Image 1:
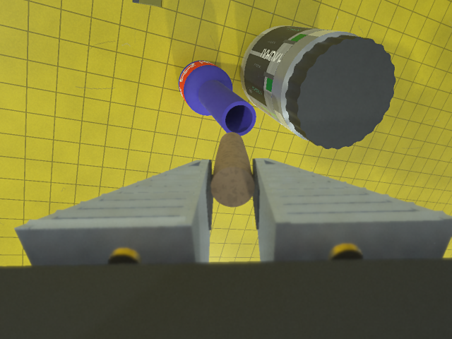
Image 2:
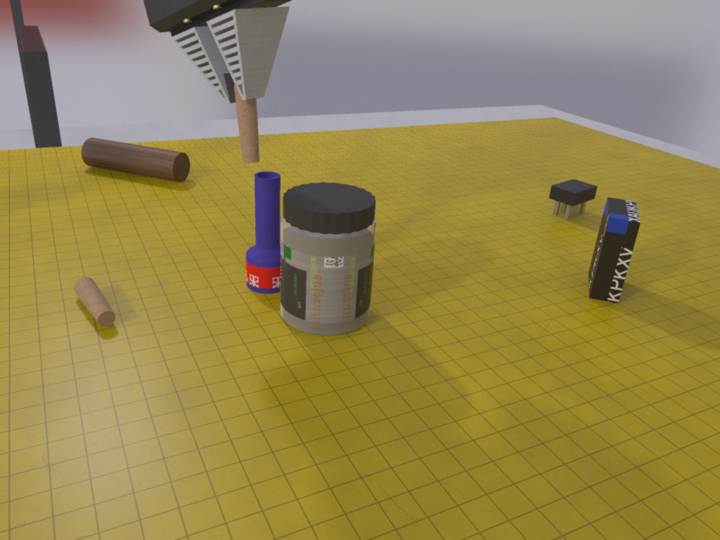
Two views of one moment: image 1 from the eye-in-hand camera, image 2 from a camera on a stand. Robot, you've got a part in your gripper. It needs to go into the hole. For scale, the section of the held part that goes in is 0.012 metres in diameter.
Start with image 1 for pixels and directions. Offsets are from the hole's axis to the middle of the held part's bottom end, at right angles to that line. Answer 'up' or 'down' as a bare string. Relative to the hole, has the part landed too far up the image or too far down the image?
down

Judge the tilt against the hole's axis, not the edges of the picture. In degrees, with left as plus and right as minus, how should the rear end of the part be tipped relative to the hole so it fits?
-17.1°

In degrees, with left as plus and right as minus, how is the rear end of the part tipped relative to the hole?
+17.1°

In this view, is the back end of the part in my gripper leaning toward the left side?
Yes

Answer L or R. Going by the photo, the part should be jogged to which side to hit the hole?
R

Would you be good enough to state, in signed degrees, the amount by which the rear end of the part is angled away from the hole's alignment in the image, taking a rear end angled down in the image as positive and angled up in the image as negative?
-6.3°

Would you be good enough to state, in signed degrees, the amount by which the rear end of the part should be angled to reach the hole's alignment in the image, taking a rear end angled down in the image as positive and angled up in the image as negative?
+6.3°
